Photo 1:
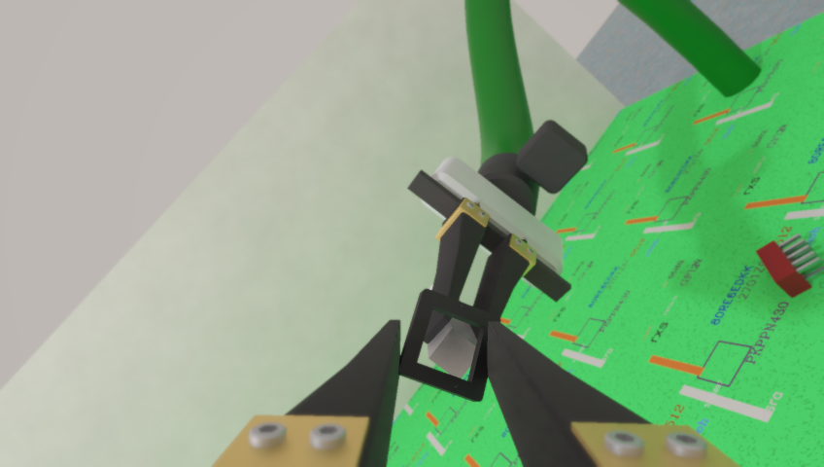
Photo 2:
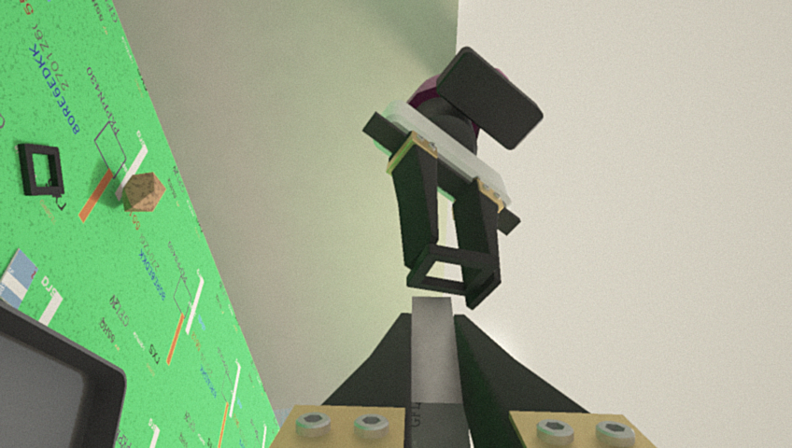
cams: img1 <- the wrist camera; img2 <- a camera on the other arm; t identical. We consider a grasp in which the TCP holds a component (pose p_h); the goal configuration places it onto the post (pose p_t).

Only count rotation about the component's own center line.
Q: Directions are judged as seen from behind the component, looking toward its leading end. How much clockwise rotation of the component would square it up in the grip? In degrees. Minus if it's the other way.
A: -16.1
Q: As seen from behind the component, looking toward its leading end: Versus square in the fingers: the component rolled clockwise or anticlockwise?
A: clockwise
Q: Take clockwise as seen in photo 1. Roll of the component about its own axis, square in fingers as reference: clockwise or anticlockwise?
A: clockwise
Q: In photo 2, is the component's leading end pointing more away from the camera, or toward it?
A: toward
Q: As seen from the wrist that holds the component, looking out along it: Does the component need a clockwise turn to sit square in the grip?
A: no
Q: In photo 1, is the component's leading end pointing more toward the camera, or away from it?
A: away
